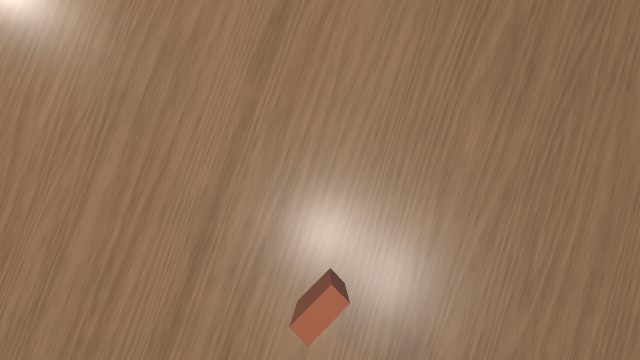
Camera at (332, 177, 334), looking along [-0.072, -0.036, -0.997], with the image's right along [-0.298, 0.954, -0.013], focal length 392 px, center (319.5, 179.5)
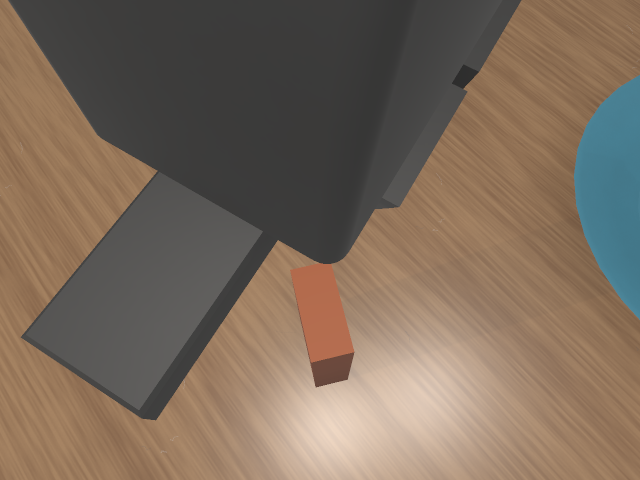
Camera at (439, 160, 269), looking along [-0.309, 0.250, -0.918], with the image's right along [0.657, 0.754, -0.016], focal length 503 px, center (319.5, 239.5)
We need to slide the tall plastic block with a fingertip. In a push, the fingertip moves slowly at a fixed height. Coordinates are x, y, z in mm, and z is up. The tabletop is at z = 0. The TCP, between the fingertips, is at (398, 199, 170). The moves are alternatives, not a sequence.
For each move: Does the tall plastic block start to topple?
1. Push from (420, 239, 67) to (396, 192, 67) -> Yes
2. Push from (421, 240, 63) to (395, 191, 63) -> Yes
